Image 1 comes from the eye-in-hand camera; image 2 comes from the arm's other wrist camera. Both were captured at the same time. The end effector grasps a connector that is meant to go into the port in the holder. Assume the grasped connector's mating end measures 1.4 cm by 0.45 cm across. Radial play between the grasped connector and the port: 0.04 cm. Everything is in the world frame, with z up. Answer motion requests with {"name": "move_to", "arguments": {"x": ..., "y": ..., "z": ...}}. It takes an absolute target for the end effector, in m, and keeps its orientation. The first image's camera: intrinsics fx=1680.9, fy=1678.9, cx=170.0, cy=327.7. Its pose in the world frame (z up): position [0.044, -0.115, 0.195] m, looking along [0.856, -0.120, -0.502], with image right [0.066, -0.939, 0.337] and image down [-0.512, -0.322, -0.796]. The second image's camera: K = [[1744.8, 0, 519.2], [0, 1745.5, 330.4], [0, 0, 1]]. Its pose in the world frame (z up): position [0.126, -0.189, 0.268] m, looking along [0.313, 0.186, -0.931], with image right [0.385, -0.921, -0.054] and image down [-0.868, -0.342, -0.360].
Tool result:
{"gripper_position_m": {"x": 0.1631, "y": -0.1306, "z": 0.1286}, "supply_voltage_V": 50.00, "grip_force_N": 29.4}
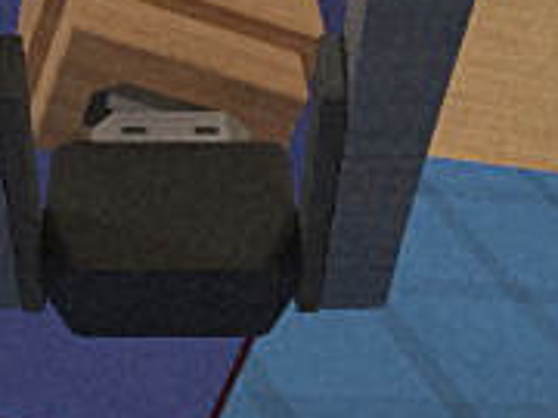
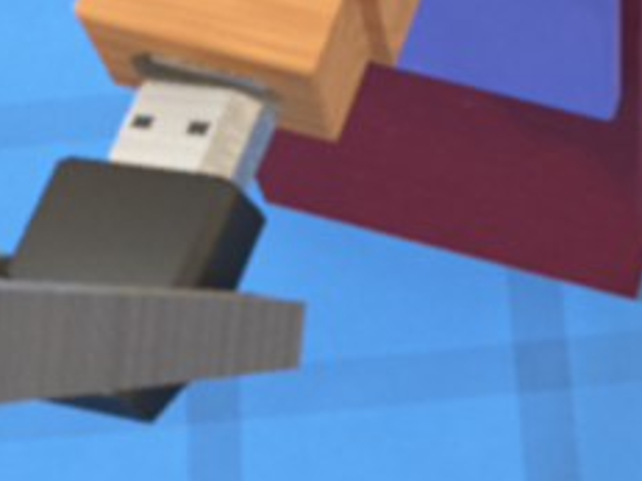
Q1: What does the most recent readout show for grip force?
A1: 29.4 N
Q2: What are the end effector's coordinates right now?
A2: {"x": 0.1631, "y": -0.1306, "z": 0.1286}
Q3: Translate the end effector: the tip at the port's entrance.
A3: {"name": "move_to", "arguments": {"x": 0.1648, "y": -0.1302, "z": 0.1286}}
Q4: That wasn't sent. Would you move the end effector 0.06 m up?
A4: {"name": "move_to", "arguments": {"x": 0.1631, "y": -0.1306, "z": 0.1886}}
